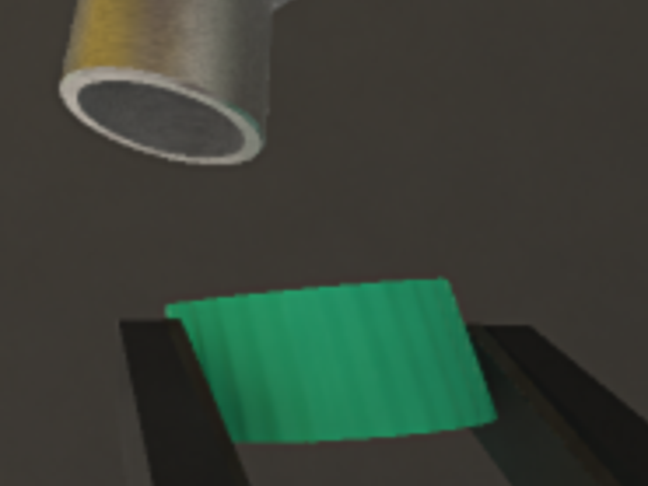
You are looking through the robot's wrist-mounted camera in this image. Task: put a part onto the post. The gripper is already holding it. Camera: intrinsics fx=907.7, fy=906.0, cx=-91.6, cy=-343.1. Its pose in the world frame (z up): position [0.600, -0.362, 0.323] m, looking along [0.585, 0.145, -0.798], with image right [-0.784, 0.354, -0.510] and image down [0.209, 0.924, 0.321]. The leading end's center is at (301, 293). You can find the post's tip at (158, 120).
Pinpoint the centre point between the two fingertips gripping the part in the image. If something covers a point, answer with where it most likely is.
(319, 365)
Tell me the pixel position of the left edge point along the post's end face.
(63, 96)
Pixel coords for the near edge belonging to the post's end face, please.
(155, 79)
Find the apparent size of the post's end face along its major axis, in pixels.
205
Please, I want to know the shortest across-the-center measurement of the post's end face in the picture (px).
73
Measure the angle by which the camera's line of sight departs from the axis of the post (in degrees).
70
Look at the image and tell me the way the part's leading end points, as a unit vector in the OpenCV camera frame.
[-0.07, -0.79, 0.61]
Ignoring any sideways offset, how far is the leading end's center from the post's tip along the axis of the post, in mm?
12.2 mm
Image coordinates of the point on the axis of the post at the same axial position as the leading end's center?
(143, 230)
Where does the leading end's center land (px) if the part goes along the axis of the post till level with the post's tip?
(304, 175)
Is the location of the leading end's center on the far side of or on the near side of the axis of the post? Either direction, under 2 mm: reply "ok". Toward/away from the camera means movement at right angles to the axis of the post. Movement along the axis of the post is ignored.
Far side
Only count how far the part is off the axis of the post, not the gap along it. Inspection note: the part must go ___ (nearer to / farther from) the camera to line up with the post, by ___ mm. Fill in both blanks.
Nearer to, 5.7 mm
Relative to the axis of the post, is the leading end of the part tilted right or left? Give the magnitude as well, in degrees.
20° left
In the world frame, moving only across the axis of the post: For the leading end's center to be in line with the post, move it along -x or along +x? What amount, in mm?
13.4 mm +x
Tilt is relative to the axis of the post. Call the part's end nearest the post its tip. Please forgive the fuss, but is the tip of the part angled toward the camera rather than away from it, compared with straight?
Yes
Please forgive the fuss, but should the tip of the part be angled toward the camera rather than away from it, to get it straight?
No
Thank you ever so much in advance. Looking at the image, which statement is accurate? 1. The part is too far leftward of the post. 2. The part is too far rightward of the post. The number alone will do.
2
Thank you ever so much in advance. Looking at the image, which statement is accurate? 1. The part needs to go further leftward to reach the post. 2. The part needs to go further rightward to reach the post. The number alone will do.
1
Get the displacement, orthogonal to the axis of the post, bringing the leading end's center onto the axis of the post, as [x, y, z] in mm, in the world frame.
[13.4, -10.5, 4.8]
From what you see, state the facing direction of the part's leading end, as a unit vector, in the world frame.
[0.25, -0.66, -0.71]
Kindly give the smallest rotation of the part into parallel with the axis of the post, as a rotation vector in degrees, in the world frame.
[18, 13, -6]
